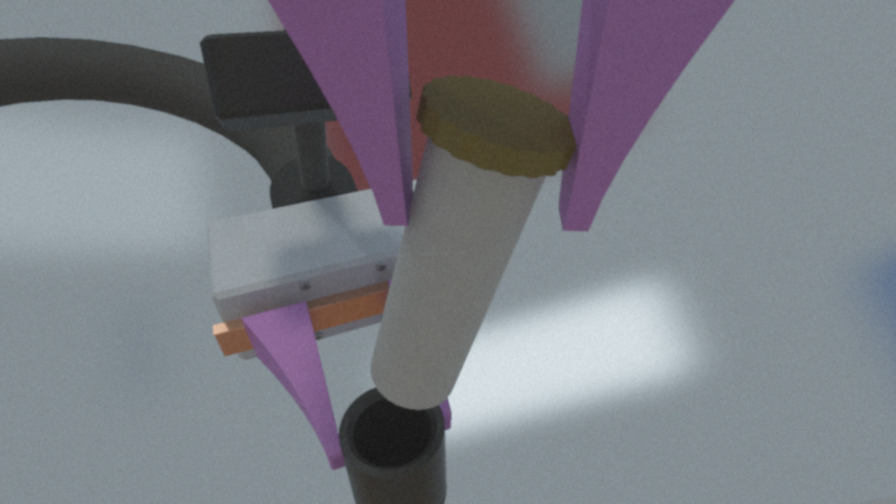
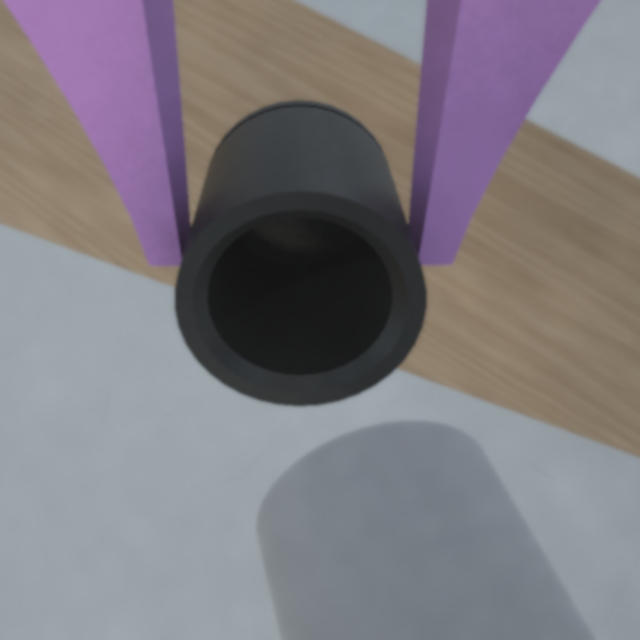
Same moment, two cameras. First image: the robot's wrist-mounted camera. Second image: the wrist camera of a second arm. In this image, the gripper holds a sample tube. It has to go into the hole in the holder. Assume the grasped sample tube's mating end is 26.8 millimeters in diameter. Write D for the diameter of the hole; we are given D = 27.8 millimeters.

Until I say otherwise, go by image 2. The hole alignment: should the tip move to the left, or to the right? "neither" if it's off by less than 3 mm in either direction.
left
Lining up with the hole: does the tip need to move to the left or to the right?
left
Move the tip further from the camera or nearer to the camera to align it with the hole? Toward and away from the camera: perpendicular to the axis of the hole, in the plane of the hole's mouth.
nearer
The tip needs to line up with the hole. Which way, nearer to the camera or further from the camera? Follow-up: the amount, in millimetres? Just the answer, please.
nearer, 5.9 mm
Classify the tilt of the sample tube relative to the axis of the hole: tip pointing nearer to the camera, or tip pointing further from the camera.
nearer
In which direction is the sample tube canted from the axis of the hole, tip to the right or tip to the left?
left
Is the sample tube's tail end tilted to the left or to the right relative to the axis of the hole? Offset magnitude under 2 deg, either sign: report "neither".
right
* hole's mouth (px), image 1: (392, 426)
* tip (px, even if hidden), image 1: (412, 373)
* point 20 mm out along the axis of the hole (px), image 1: (387, 391)
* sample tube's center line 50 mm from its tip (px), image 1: (454, 251)
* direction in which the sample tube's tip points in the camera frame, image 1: [-0.25, 0.75, 0.61]
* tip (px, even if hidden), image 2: (371, 499)
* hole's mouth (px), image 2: (299, 308)
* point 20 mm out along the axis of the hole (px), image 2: (300, 393)
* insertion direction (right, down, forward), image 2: [0.05, -0.50, 0.87]
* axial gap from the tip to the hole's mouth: 32.0 mm
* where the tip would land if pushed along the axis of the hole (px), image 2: (351, 337)
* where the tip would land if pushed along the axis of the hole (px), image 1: (418, 431)
